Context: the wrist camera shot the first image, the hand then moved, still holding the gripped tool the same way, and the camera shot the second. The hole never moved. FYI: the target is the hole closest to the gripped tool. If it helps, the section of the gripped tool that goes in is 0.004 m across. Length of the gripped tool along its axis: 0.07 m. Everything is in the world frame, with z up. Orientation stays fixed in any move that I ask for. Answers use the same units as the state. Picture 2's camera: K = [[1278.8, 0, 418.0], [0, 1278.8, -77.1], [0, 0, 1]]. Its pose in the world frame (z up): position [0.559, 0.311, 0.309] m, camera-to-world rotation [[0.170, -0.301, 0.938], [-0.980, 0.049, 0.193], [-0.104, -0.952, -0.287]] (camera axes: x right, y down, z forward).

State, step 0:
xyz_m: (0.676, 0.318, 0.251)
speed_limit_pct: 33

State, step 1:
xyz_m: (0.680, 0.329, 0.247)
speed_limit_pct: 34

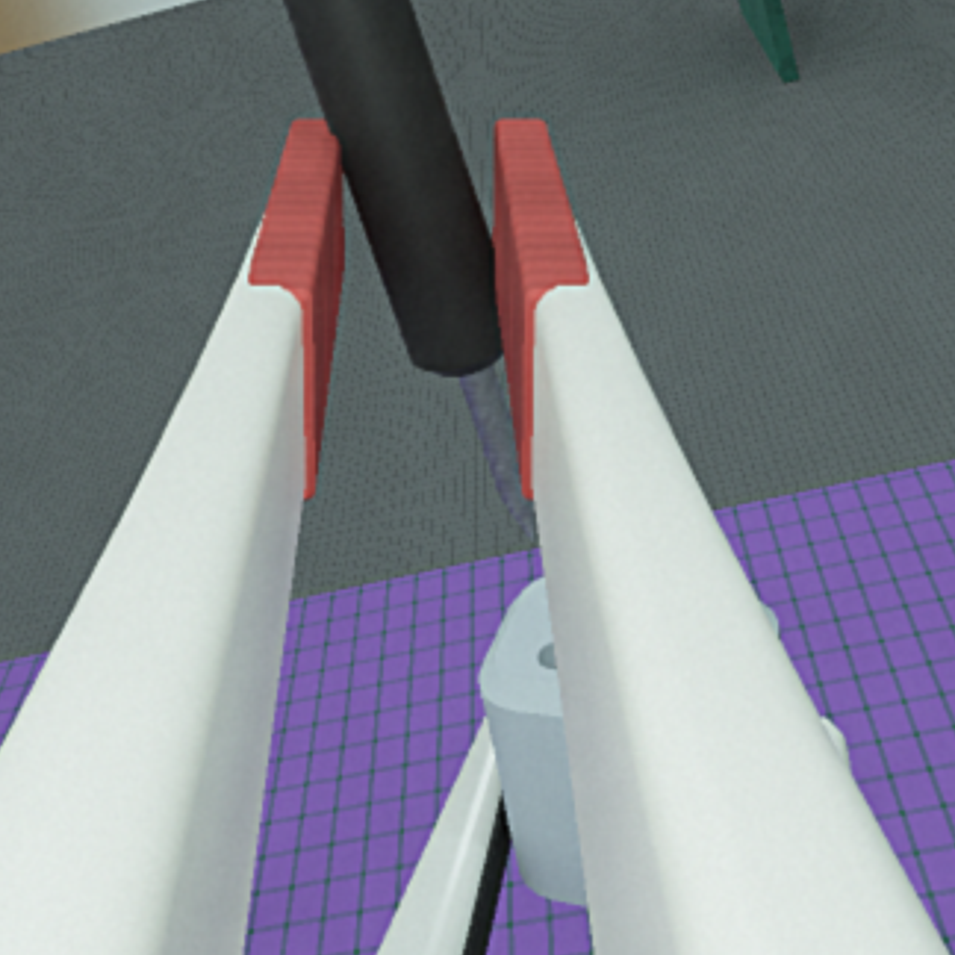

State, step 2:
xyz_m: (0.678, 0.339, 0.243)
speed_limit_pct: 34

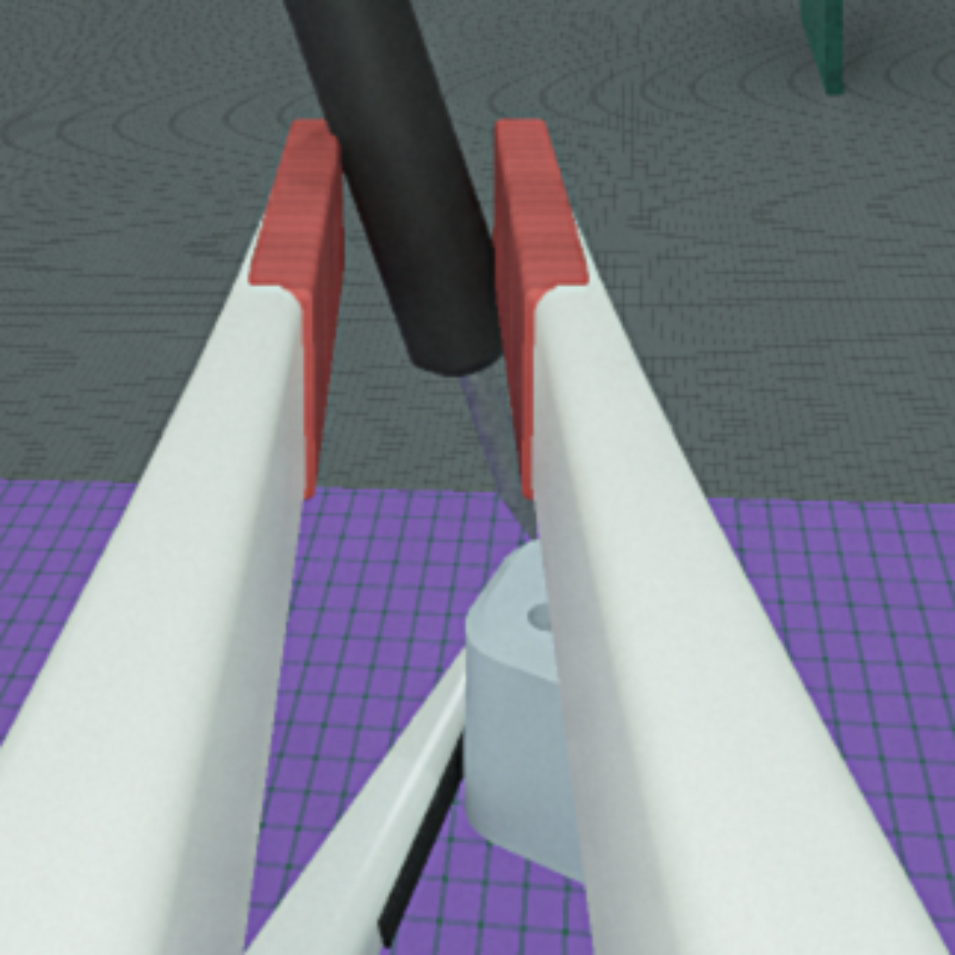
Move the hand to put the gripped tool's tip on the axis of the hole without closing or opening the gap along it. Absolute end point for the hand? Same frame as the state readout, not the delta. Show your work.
Now at (0.678, 0.339, 0.243)
Move by (0.003, -0.001, -0.001)
x: 0.678 + 0.003 = 0.681
y: 0.339 - 0.001 = 0.338
z: 0.243 - 0.001 = 0.242
Final answer: (0.681, 0.338, 0.242)
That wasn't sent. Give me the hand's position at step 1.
(0.680, 0.329, 0.247)
